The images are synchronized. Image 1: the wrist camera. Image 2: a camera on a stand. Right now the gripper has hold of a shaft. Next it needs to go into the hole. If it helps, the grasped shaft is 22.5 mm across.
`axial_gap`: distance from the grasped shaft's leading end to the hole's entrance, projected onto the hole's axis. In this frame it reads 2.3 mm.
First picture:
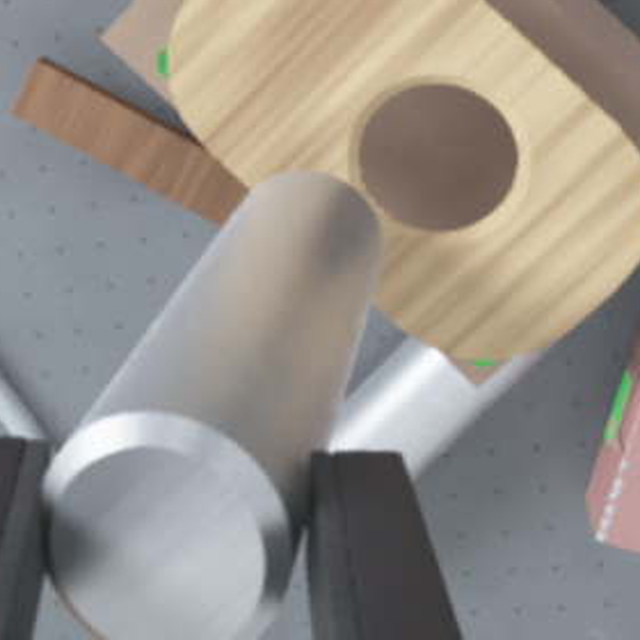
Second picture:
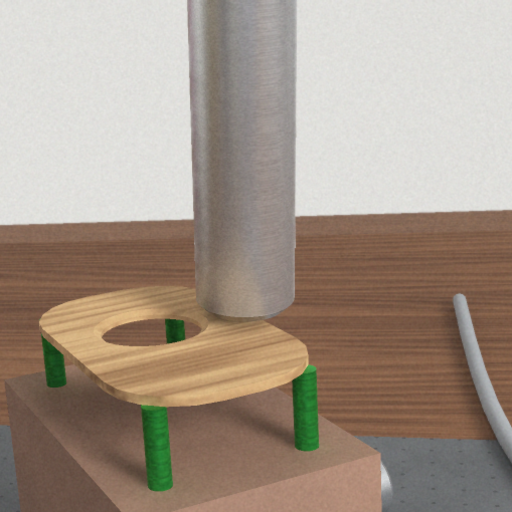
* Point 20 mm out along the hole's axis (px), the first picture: (441, 210)
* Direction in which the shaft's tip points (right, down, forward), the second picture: [0.05, 0.92, 0.39]
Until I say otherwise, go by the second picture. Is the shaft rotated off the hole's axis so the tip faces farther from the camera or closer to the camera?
Farther
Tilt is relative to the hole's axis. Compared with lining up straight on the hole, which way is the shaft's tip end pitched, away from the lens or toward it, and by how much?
Away from the lens, 6°
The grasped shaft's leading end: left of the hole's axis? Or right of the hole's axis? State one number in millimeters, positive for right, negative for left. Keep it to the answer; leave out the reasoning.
+21.8
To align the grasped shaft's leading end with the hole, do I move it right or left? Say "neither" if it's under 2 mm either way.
Left
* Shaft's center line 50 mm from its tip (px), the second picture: (242, 89)
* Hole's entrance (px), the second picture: (150, 326)
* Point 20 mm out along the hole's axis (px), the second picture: (144, 241)
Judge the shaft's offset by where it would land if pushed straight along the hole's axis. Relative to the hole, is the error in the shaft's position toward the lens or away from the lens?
Away from the lens
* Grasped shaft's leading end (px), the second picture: (245, 304)
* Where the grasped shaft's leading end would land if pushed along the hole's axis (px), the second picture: (245, 314)
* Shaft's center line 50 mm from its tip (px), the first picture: (244, 370)
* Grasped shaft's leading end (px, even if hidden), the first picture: (308, 241)
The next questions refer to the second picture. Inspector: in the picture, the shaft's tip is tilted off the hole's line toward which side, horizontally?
Left
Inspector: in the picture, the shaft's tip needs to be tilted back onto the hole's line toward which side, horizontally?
Right
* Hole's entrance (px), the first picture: (438, 161)
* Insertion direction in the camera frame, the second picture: [0.08, 0.96, 0.28]
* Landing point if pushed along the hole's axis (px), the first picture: (309, 235)
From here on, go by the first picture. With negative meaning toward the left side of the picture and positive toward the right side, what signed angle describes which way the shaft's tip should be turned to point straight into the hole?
-4°
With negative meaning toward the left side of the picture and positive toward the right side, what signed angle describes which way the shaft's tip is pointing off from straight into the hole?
+4°
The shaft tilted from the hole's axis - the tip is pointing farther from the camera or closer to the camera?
Farther
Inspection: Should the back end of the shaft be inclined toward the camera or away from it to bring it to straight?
The back end should be inclined 5° away from the camera.
